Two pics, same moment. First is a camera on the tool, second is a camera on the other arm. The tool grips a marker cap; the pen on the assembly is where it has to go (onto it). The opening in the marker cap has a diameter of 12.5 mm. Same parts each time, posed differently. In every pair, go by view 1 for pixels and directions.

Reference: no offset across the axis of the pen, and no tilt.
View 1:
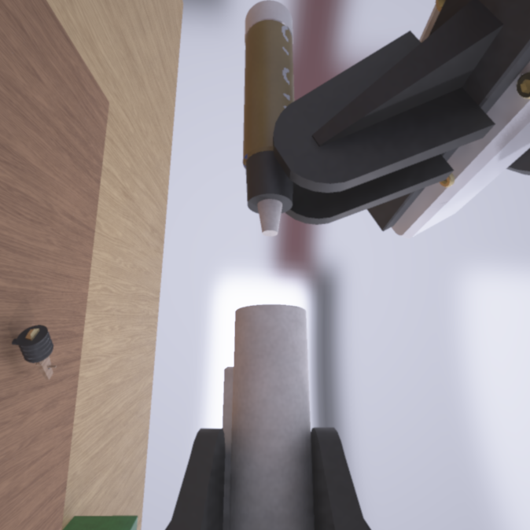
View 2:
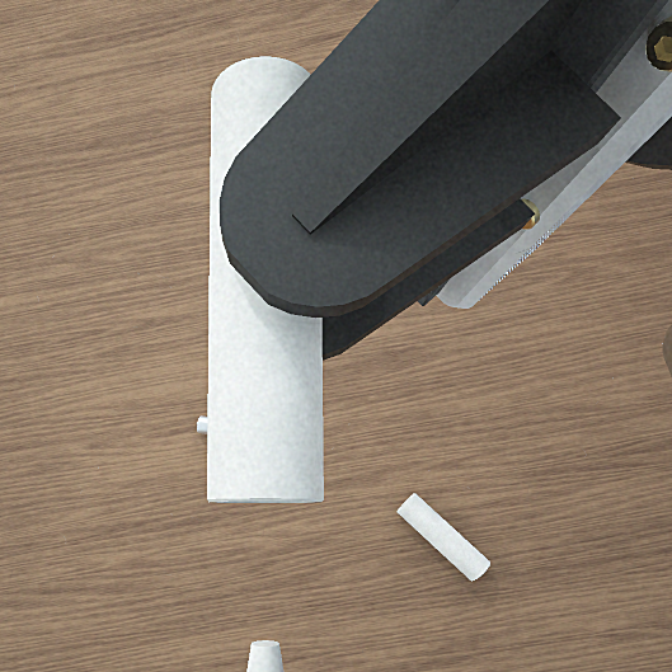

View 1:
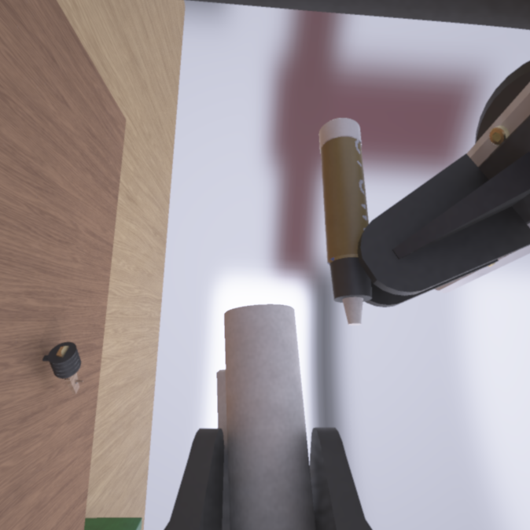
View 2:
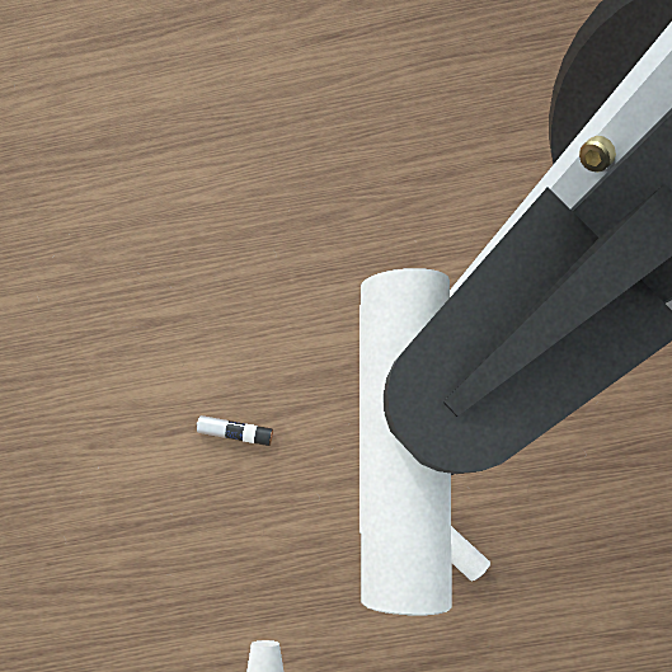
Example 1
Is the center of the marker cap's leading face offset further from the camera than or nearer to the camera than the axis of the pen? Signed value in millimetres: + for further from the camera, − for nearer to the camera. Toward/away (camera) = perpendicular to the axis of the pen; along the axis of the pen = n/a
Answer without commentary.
-26.6
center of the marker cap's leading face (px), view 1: [259, 311]
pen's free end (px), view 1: [354, 324]
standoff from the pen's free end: 0.6 mm

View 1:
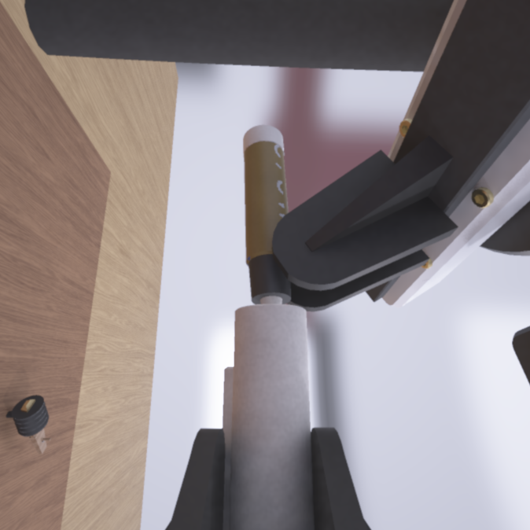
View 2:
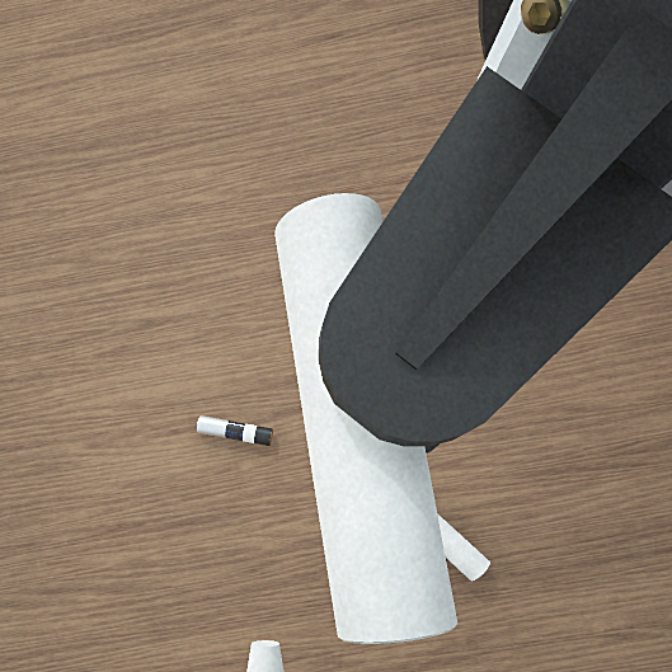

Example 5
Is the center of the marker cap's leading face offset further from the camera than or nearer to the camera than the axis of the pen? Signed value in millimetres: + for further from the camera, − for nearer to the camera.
-16.2

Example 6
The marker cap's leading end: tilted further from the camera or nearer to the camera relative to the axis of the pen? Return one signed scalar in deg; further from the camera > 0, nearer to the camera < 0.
-8.1
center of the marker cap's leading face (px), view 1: [270, 310]
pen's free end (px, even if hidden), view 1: [272, 326]
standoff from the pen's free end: 1.4 mm

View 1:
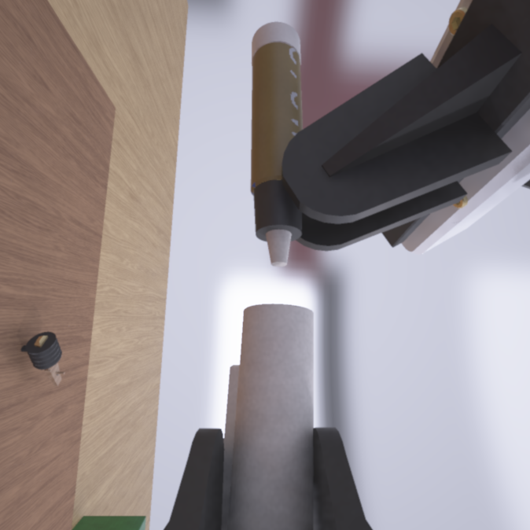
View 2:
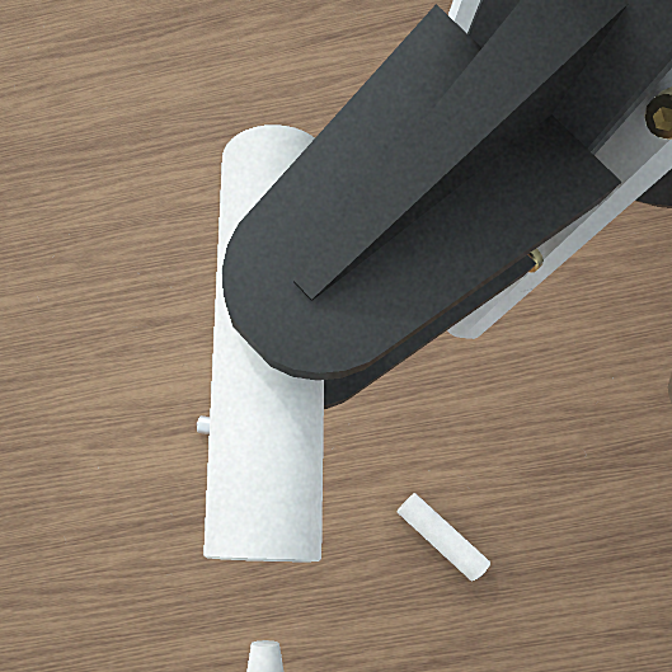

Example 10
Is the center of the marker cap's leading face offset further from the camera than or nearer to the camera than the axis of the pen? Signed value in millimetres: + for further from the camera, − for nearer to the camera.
0.3

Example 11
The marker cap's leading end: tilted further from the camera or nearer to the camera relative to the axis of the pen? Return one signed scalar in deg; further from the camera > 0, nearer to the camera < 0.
1.8
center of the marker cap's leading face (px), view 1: [278, 311]
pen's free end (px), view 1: [278, 264]
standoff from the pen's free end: 10.1 mm

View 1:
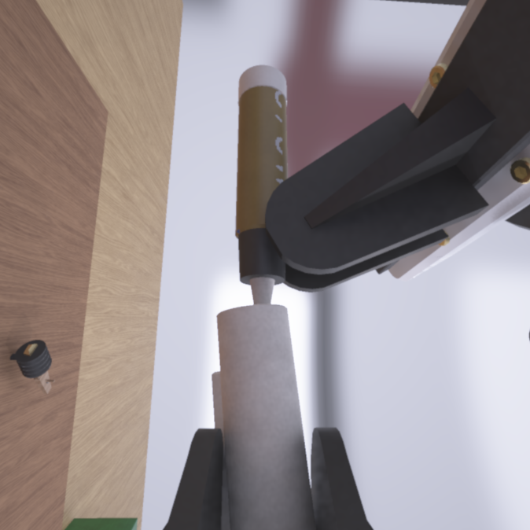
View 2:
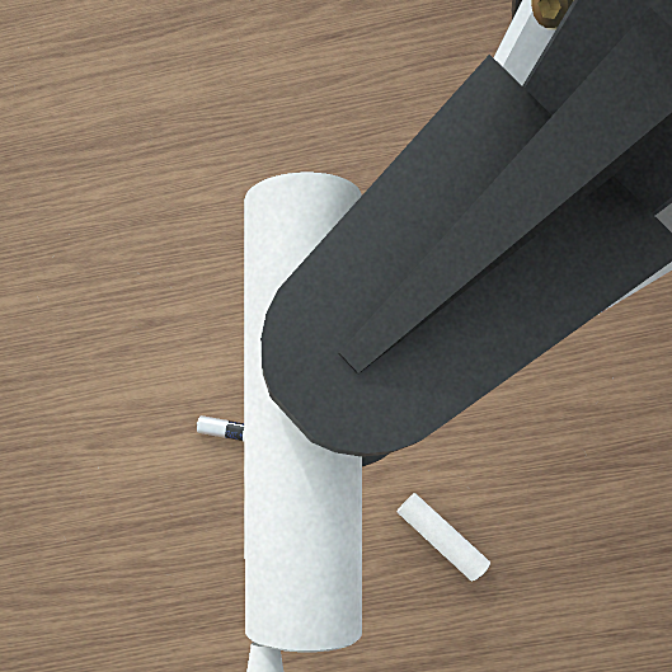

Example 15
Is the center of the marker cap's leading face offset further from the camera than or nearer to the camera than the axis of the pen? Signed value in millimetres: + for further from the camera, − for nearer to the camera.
-4.7
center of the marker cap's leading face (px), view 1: [252, 311]
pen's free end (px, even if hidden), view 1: [262, 311]
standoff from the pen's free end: 0.9 mm

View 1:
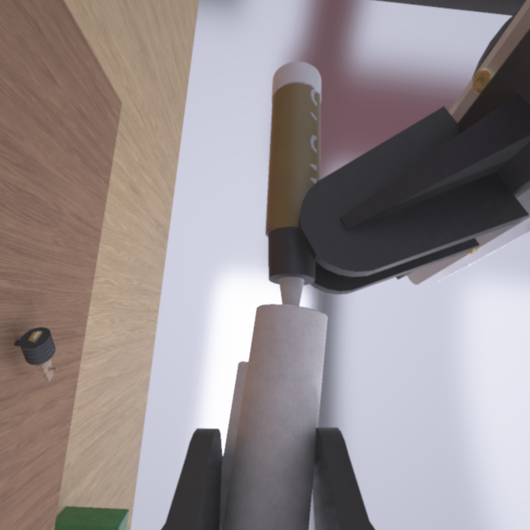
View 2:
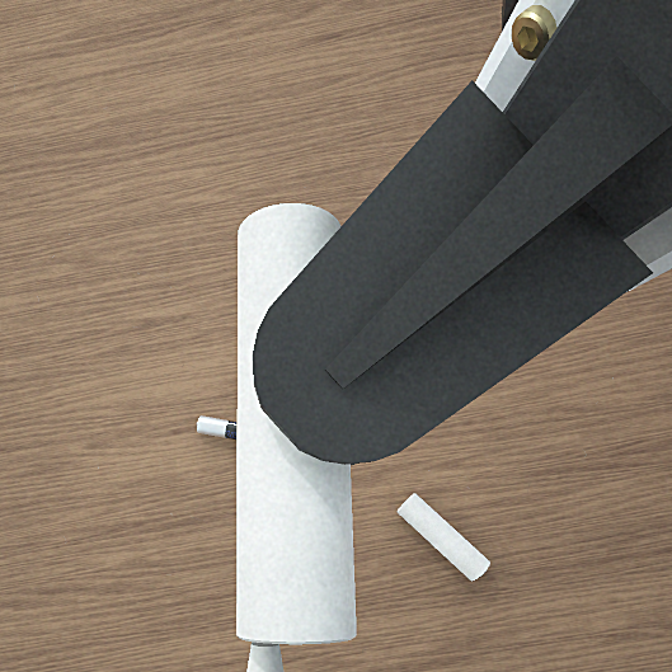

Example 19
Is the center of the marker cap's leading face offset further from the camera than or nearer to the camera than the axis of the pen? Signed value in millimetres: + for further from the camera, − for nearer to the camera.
-3.8

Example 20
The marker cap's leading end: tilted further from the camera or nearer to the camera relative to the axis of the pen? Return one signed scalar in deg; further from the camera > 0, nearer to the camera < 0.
0.0
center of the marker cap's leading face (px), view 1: [291, 311]
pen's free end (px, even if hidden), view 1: [290, 311]
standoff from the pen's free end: 0.8 mm
